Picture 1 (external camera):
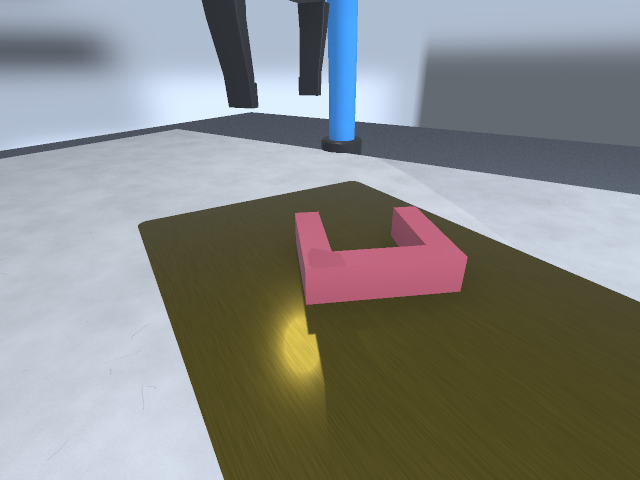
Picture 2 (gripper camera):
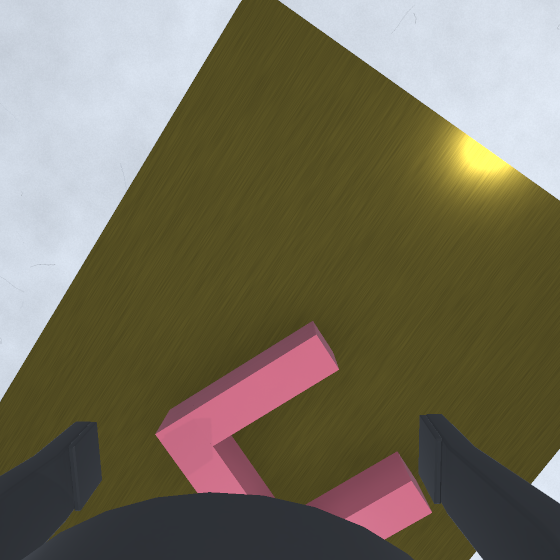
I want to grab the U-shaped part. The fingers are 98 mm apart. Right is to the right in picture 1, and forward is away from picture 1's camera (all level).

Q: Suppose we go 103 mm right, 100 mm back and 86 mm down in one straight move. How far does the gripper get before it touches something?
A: All the way
